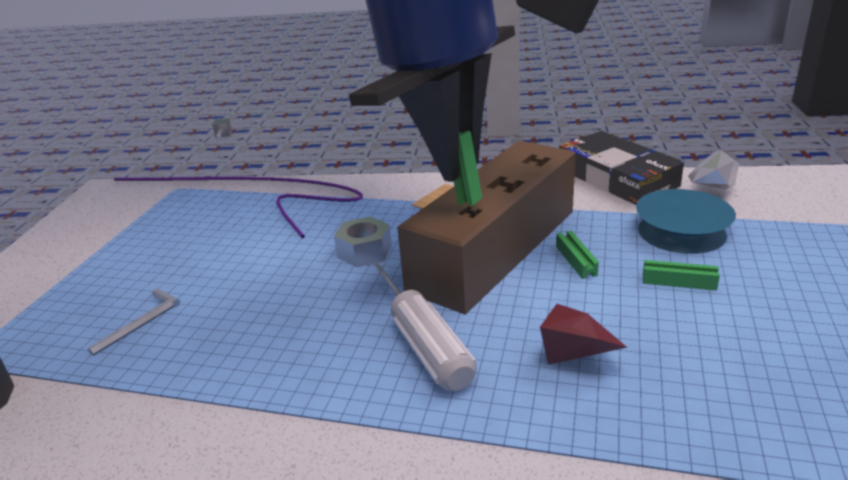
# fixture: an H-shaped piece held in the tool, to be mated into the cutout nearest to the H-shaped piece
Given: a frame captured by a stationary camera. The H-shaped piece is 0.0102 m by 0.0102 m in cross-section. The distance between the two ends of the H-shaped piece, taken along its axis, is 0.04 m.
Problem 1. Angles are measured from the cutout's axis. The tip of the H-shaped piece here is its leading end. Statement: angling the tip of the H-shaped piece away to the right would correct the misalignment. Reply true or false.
false
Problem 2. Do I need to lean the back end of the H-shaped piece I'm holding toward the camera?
Yes.
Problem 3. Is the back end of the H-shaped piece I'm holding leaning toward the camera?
No.
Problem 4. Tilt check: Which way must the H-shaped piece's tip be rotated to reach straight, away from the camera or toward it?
The tip must be rotated 4.3° away from the camera.
